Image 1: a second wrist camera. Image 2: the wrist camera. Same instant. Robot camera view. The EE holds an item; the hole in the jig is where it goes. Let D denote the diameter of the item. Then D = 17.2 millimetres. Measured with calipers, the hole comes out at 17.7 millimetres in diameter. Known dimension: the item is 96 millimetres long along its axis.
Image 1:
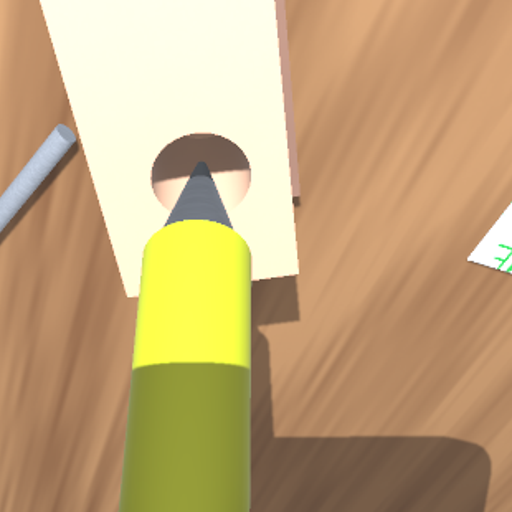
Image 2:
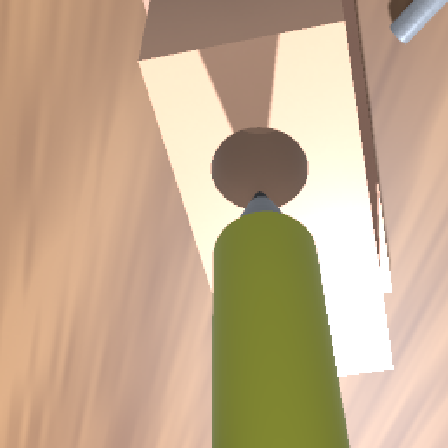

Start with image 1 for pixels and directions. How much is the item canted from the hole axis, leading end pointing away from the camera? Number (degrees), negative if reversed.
-7.3

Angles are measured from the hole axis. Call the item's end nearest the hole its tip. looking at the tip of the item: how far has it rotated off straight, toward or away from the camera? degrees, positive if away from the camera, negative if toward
-7.3°
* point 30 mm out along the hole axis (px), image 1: (202, 292)
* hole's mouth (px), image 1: (200, 178)

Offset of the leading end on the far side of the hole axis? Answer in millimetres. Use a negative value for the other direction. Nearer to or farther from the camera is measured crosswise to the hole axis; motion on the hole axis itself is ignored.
-4

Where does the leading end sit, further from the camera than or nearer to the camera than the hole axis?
nearer
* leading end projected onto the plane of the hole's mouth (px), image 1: (201, 158)

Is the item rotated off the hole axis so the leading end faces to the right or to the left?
right
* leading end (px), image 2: (259, 195)
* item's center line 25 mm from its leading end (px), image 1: (196, 275)
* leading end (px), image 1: (201, 165)
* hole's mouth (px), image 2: (259, 170)
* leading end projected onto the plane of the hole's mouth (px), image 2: (259, 188)
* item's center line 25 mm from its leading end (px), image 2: (265, 268)
